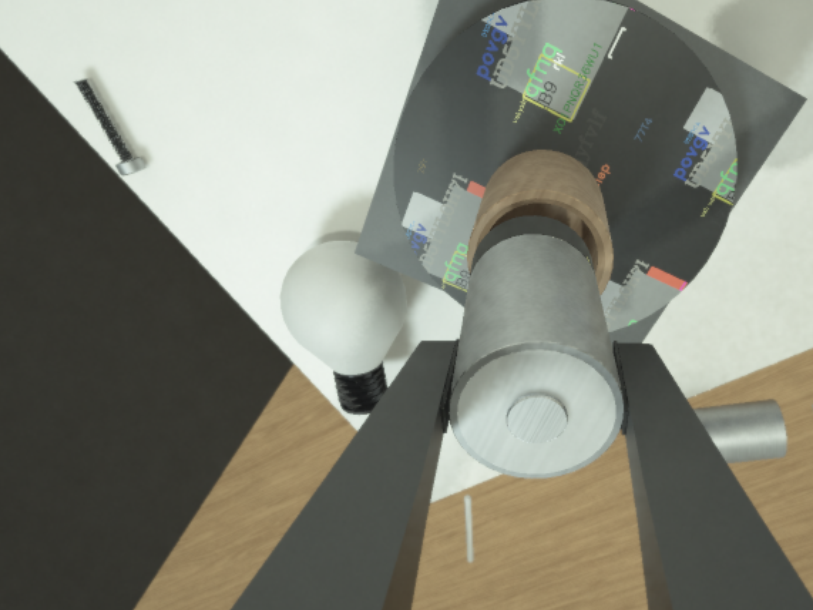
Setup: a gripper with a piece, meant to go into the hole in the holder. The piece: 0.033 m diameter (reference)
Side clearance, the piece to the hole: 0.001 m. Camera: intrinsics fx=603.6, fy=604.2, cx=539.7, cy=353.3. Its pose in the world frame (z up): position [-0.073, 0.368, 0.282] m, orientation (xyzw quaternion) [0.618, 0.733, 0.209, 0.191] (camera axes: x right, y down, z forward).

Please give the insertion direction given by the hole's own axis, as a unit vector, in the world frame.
[0.00, 0.00, -1.00]
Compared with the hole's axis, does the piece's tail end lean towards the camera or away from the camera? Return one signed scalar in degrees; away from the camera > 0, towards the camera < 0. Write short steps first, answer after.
Tip at (532, 273)
50 mm back along its center line: (535, 381)
If it were straight, that would be at (524, 380)
The difference has a component of 1.0 px away from the camera
At about 4.03 px/mm, that's 1.0 / 4.03 = 0.2 mm
Its tail end leans asin(0.2 / 50) = 0° that way
So: 0
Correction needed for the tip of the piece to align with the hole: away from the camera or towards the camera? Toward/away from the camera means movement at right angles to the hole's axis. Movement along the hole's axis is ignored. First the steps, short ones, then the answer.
Tip at (532, 273), hole at (540, 262)
Gap along the axis ≈ 17.0 mm
Pushed straight in, it lands at (534, 248)
Its miss has a component of 13.3 px towards the camera
Scale that way ≈ 3.12 px/mm
Offset = 13.3 / 3.12 = 4.3 mm
So: away
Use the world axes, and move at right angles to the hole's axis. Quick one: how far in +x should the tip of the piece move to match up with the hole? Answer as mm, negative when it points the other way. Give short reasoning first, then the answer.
Move right ≈ 2.0 mm, along [-0.10, 0.99, 0.00]
Move away from the camera ≈ 4.2 mm, along [0.99, 0.10, 0.00]
x: 2.0 × -0.1 + 4.2 × 0.99 = 4.0 mm
So: 4.0
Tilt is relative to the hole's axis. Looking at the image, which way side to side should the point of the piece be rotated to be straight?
Right
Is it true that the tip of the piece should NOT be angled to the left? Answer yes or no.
yes
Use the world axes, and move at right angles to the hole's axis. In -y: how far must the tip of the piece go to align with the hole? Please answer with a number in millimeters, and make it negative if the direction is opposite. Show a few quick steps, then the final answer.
Move right ≈ 2.0 mm, along [-0.10, 0.99, 0.00]
Move away from the camera ≈ 4.2 mm, along [0.99, 0.10, 0.00]
y: 2.0 × 0.99 + 4.2 × 0.1 = 2.4 mm
So: -2.4
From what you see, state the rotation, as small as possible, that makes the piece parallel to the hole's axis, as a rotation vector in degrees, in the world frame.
[3, 0, 0]
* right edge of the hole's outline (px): (598, 266)
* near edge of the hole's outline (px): (543, 205)
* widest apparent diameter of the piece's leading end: 121 px
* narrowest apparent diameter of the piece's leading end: 110 px
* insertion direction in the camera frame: [0.02, -0.54, 0.84]
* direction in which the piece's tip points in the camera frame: [-0.03, -0.55, 0.83]
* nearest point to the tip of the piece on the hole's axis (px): (538, 287)
